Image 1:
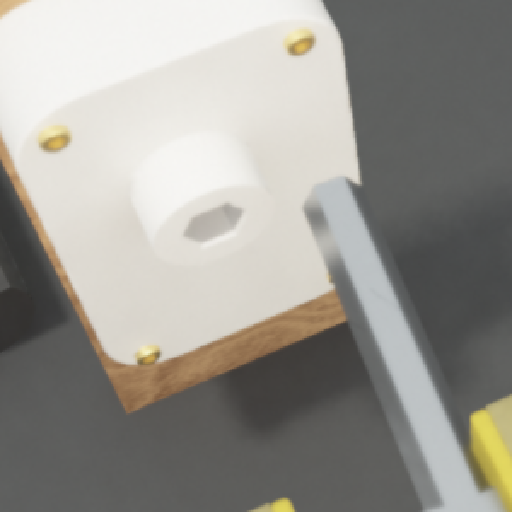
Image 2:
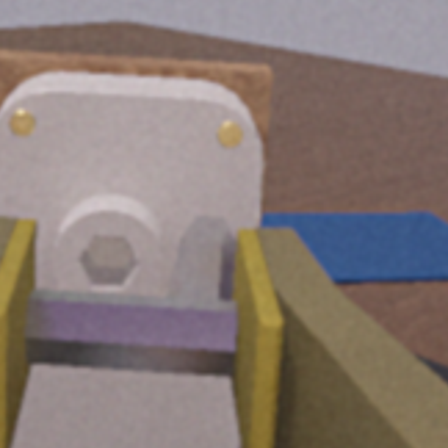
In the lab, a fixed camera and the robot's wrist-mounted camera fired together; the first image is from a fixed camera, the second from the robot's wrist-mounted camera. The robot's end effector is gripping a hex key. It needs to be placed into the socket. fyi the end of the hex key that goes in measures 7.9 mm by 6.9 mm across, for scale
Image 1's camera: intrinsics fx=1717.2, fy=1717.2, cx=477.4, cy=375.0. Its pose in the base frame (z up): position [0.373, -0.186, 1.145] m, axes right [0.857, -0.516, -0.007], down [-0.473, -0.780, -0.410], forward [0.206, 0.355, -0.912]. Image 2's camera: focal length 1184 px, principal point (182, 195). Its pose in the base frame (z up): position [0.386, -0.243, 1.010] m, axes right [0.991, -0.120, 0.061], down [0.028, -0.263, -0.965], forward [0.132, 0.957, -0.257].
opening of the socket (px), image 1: (214, 225)
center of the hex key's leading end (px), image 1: (331, 194)
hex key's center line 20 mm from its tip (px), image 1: (384, 323)
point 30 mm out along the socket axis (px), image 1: (308, 423)
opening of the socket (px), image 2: (108, 263)
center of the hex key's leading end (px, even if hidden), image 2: (208, 239)
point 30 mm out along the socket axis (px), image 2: (99, 340)
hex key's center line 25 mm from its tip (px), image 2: (203, 281)
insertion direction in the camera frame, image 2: [-0.02, -0.26, 0.97]
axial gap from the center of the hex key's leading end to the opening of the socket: 5.7 mm
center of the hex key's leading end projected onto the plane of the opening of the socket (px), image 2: (206, 228)
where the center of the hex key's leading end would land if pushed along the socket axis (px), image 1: (312, 158)
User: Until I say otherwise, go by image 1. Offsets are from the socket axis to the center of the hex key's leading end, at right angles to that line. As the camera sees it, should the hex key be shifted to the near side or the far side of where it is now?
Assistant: the far side
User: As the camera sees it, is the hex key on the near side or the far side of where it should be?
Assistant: the near side
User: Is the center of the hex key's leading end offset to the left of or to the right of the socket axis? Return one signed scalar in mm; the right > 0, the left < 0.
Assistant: 14.7
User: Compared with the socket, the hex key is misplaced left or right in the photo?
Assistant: Right
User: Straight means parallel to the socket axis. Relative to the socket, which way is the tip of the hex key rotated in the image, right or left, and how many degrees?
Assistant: Right, 4 degrees
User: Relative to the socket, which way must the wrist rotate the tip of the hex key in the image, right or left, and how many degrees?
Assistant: Left, 4 degrees
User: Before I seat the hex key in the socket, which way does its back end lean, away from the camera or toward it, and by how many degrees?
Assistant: Toward the camera, by 6 degrees.
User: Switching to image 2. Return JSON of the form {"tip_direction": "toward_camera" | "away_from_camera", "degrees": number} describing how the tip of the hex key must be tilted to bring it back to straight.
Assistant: {"tip_direction": "toward_camera", "degrees": 5}
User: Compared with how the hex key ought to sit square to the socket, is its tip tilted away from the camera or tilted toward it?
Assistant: Away from the camera
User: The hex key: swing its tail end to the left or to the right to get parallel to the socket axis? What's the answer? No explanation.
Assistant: right
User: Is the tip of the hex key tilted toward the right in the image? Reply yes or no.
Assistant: yes
